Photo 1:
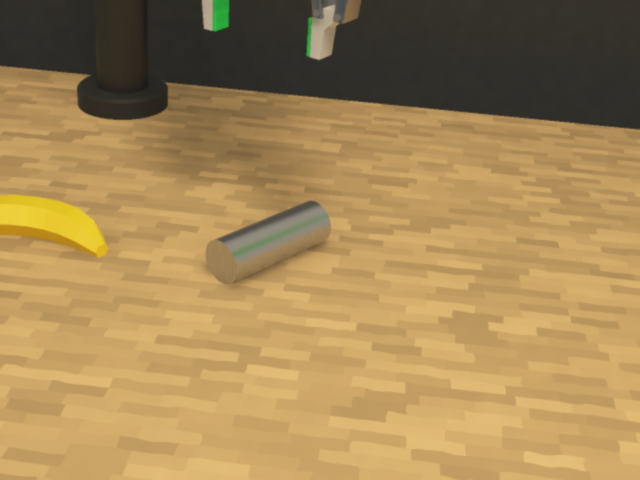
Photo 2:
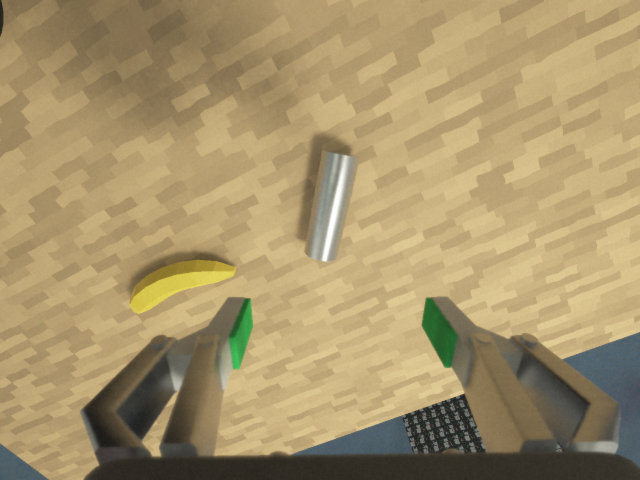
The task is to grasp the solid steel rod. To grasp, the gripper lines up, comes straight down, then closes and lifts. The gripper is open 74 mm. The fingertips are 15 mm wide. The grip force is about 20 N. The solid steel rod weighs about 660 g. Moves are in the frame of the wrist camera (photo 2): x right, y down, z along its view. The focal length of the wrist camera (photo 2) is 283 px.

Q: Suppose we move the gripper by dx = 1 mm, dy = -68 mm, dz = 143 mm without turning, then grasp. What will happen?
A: It's held firmly, and lifts cleanly.

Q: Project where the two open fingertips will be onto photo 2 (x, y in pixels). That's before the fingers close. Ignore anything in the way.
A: [290, 200] and [368, 200]

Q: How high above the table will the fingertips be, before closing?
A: 12 mm

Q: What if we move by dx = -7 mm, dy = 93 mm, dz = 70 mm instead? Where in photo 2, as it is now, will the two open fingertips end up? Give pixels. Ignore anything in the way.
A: [266, 423] and [375, 421]

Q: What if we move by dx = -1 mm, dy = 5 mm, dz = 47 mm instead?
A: [270, 300] and [393, 299]

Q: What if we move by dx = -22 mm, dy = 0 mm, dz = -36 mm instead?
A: [150, 341] and [393, 340]

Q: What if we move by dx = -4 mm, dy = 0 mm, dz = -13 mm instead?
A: [234, 320] and [426, 319]
